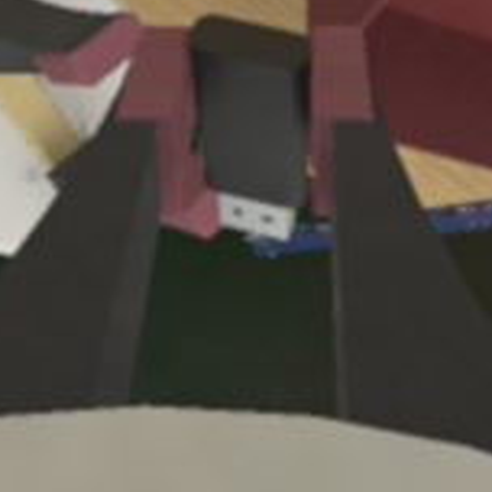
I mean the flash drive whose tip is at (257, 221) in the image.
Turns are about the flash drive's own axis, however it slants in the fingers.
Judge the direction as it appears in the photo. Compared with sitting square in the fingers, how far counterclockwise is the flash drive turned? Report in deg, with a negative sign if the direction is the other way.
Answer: -15.7

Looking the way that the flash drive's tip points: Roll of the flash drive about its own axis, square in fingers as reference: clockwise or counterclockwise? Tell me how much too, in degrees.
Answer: 15.7° clockwise

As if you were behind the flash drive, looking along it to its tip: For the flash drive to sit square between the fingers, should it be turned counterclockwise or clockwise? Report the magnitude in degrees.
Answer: 15.7° counterclockwise

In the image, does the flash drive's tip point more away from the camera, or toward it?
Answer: Away
